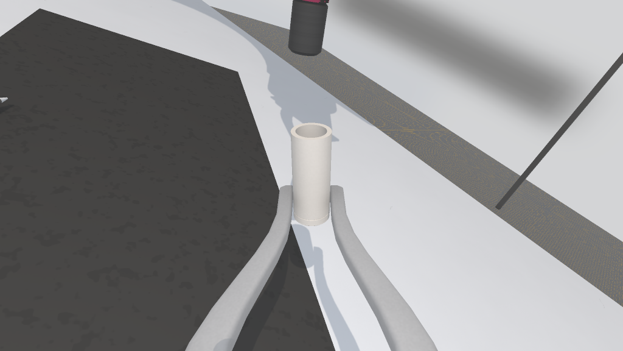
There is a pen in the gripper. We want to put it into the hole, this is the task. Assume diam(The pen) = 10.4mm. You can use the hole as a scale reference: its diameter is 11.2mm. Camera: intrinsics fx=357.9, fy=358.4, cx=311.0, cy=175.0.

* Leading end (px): (304, 52)
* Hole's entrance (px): (311, 130)
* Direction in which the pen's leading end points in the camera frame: [-0.14, 0.85, 0.52]
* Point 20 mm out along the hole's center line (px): (311, 74)
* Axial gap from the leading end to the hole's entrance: 27.3 mm
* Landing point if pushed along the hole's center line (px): (305, 133)
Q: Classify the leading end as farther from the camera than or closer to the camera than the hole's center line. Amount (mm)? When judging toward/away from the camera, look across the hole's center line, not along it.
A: Closer, 1.8 mm
